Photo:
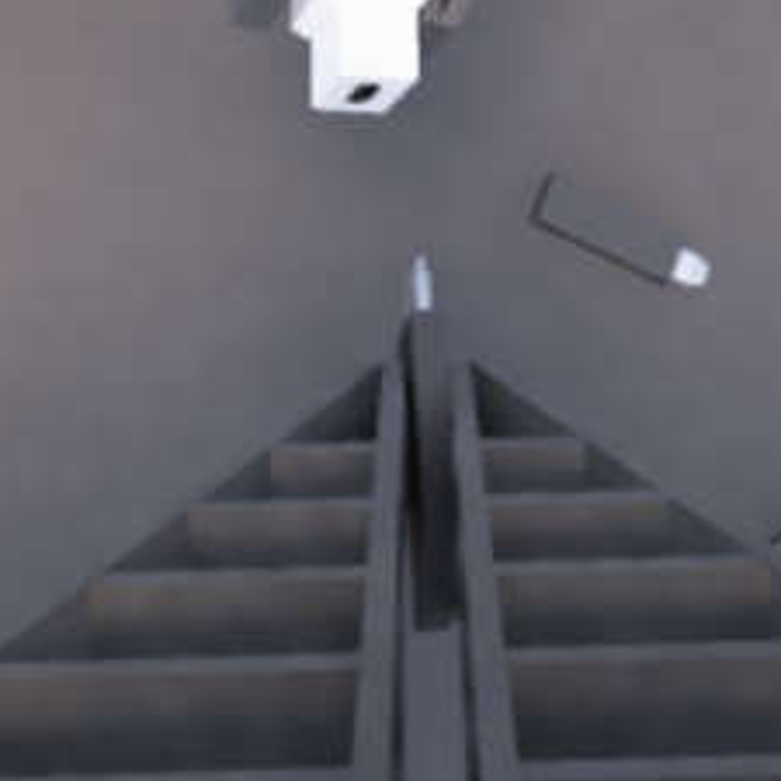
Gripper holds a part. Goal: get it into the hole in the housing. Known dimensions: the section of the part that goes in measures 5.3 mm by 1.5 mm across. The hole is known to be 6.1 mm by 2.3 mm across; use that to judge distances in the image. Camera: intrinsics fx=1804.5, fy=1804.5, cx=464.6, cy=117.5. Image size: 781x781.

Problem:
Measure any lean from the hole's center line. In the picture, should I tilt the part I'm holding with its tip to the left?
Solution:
No
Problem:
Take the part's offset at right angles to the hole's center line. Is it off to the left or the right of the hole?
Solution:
right
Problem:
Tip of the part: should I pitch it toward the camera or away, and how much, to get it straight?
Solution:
Toward, 11°
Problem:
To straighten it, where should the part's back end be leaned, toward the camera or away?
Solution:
It should be leaned away from the camera.
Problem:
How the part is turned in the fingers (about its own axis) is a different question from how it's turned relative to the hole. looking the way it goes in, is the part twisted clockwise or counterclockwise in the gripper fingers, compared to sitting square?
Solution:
clockwise
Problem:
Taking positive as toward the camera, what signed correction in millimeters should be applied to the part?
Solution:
+4.6 mm
